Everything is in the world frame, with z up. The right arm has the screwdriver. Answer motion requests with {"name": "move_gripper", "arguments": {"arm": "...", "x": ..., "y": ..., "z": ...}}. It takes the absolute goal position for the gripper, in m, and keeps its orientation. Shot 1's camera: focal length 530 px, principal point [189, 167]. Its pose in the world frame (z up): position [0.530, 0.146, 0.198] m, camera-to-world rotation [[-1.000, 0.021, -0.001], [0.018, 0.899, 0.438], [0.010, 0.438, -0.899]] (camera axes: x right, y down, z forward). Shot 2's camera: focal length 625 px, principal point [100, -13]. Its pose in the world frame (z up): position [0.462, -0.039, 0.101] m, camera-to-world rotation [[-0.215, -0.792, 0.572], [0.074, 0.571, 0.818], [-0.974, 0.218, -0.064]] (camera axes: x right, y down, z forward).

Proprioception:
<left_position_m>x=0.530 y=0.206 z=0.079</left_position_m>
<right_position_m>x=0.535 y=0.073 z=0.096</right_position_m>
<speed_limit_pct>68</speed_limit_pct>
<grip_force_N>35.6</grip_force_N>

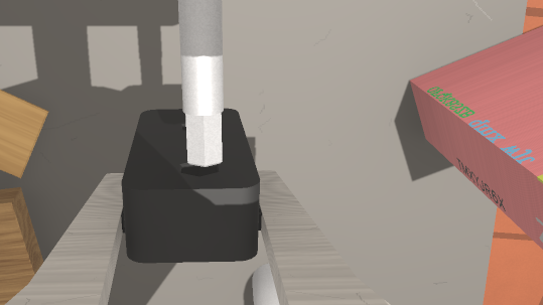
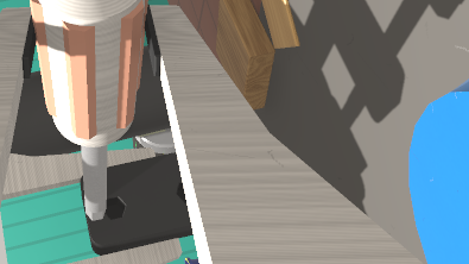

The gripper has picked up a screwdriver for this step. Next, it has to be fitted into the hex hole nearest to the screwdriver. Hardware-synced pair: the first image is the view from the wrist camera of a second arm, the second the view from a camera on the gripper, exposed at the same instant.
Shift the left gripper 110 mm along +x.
{"name": "move_gripper", "arguments": {"arm": "left", "x": 0.640, "y": 0.206, "z": 0.079}}

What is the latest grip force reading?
35.6 N

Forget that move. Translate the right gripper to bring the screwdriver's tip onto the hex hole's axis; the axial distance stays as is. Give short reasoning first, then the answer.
Now at x=0.535 y=0.073 z=0.096
Move by x=0.001 y=0.000 z=-0.007
x: 0.535 + 0.001 = 0.536
y: 0.073 + 0.000 = 0.073
z: 0.096 - 0.007 = 0.089
Answer: {"name": "move_gripper", "arguments": {"arm": "right", "x": 0.536, "y": 0.073, "z": 0.089}}
